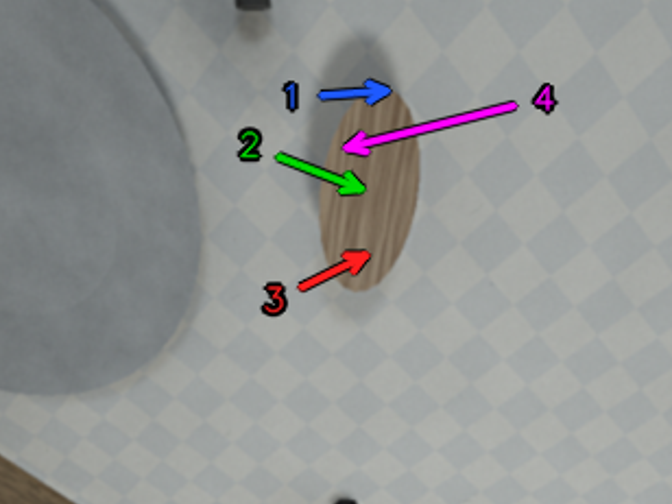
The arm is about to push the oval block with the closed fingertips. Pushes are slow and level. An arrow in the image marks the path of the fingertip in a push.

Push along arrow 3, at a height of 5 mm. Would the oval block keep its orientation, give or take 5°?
No

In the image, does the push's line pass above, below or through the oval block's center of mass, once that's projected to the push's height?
Below it

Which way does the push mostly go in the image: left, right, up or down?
right

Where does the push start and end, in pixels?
From (301, 287) to (365, 255)
